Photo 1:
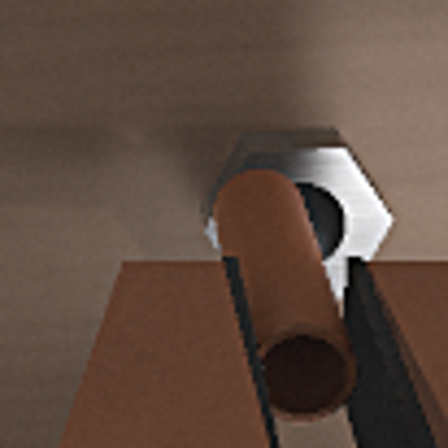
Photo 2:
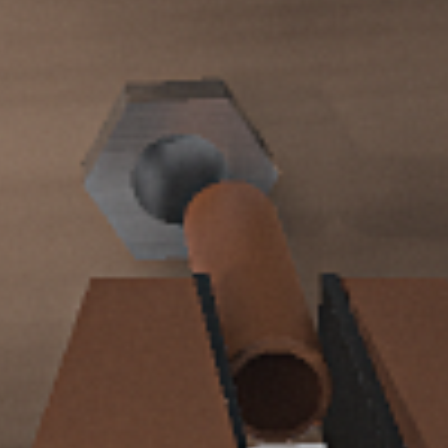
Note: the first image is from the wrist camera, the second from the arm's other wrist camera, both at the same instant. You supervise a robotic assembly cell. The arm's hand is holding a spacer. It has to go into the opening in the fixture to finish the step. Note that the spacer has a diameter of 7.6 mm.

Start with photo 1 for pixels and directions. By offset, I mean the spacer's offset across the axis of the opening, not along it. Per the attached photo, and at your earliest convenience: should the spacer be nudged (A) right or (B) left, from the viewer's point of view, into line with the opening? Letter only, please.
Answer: A
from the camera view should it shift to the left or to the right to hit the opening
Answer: to the right
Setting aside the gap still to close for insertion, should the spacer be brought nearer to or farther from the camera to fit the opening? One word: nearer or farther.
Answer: farther
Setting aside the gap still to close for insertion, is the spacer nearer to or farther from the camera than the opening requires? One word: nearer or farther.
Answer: nearer
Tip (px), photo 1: (258, 211)
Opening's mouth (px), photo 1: (298, 225)
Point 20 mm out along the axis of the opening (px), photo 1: (343, 365)
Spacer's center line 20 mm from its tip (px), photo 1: (296, 352)
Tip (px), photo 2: (230, 224)
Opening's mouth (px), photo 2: (181, 179)
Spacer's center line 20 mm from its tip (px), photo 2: (269, 368)
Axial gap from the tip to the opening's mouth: 2.5 mm
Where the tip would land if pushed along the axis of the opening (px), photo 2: (226, 209)
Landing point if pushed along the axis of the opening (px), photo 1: (254, 197)
